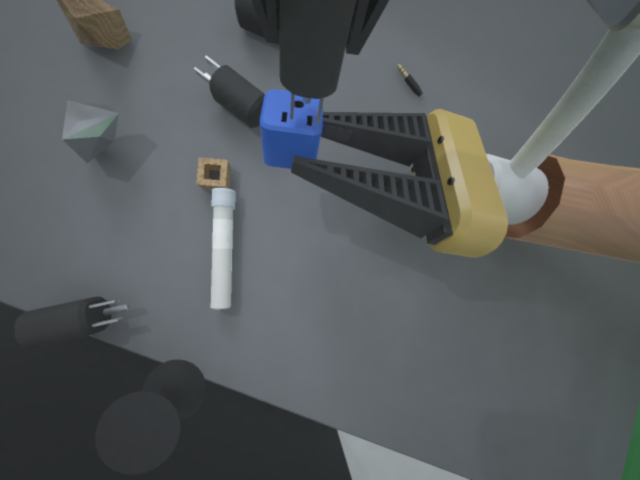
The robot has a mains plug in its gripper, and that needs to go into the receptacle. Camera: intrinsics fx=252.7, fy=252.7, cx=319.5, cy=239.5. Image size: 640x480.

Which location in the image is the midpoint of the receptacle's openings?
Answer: (297, 111)
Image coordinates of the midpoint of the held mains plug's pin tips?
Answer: (305, 109)
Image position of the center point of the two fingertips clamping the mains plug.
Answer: (313, 40)
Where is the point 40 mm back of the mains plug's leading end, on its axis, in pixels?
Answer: (316, 11)
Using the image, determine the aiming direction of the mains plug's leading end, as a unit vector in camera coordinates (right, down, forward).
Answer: [-0.14, 0.39, 0.91]
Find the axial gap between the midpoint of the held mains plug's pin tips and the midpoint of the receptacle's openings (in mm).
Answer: 3.8 mm
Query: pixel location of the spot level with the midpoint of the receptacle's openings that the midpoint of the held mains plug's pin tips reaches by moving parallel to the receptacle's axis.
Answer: (305, 116)
